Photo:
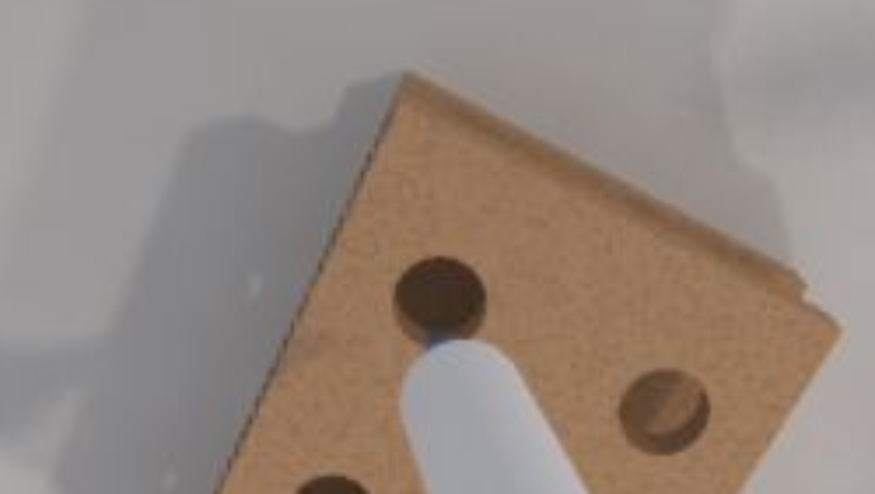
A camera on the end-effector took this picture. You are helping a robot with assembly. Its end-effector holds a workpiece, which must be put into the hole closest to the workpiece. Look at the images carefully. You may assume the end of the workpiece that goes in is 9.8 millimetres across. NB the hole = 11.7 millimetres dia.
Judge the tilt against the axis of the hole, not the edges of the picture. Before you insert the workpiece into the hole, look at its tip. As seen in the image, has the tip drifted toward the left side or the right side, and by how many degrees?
The left side, 9 degrees
